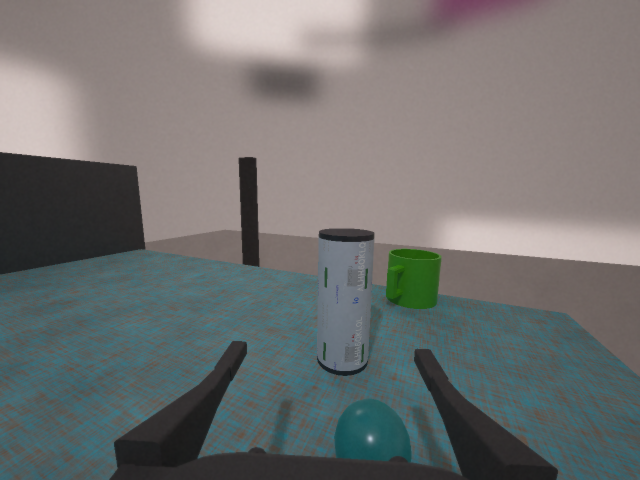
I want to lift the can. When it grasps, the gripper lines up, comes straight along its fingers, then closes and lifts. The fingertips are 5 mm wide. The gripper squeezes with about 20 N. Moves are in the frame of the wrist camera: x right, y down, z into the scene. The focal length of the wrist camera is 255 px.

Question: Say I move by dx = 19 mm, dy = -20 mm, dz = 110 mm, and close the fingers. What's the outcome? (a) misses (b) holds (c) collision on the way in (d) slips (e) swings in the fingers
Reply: b

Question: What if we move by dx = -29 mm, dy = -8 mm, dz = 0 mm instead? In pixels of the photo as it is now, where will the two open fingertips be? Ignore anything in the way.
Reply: [193, 333] and [358, 339]

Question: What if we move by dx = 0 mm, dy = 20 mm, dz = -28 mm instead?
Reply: [228, 421] and [438, 433]

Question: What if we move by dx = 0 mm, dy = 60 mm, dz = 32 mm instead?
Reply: [260, 417] and [395, 424]

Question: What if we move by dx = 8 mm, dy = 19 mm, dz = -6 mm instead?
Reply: [258, 389] and [433, 398]

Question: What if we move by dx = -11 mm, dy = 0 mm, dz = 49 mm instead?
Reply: [251, 319] and [373, 324]

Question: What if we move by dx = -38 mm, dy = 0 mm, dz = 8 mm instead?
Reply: [184, 341] and [340, 348]

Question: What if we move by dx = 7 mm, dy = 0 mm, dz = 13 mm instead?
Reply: [265, 338] and [418, 344]

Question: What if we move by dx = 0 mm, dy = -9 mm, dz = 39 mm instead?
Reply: [263, 311] and [393, 316]
